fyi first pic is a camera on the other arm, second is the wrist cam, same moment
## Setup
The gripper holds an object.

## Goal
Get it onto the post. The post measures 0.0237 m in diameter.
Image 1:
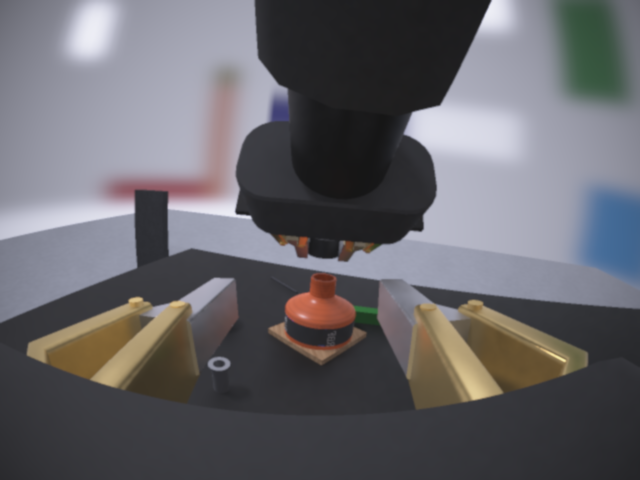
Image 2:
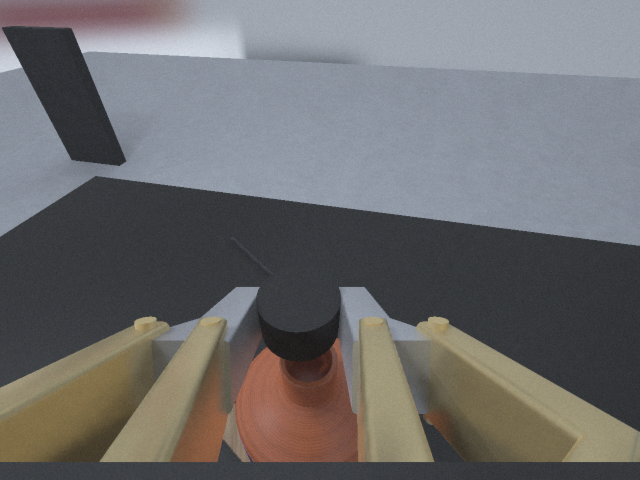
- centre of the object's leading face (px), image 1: (323, 254)
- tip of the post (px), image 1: (323, 277)
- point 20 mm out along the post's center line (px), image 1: (326, 256)
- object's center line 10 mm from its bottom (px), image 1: (324, 244)
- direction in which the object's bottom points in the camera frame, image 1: [-0.09, 0.97, 0.21]
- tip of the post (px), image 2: (308, 358)
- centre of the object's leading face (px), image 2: (300, 326)
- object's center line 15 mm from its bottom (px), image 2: (298, 299)
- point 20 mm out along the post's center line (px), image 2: (307, 329)
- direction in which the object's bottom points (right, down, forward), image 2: [0.00, 0.76, 0.65]
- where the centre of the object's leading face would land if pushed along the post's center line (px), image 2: (301, 358)
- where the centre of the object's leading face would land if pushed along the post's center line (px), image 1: (321, 277)

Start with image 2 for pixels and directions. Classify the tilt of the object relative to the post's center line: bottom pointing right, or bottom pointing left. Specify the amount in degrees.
0°

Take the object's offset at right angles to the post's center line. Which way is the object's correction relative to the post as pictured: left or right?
Right

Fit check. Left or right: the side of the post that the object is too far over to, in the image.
Left
